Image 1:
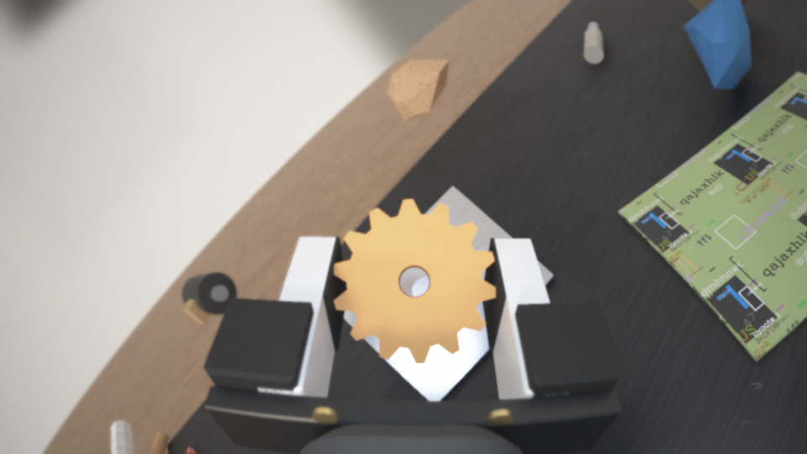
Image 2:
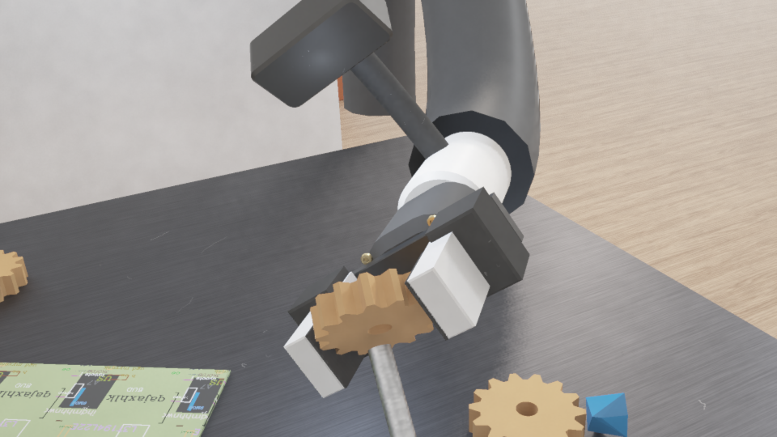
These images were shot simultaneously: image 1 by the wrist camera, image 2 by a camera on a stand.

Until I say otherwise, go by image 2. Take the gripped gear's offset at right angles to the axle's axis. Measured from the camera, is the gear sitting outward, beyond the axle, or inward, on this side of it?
Inward

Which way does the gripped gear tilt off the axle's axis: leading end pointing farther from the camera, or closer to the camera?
Closer

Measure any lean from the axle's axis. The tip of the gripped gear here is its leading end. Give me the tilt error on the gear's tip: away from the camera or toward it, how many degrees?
Toward the camera, 9°
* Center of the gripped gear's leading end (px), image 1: [414, 282]
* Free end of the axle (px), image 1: [425, 289]
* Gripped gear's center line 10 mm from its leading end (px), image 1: [414, 281]
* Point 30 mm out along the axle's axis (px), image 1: [423, 271]
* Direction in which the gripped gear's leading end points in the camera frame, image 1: [0.02, 0.15, 0.99]
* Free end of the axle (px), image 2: [379, 348]
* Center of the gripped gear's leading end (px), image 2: [379, 329]
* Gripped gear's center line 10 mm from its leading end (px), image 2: [373, 303]
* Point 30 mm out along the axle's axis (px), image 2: [357, 267]
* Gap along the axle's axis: 5.5 mm
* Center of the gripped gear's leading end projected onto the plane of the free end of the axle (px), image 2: [384, 344]
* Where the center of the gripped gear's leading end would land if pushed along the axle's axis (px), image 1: [415, 285]

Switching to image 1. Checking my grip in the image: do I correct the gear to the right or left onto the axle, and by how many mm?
Right, 3.2 mm
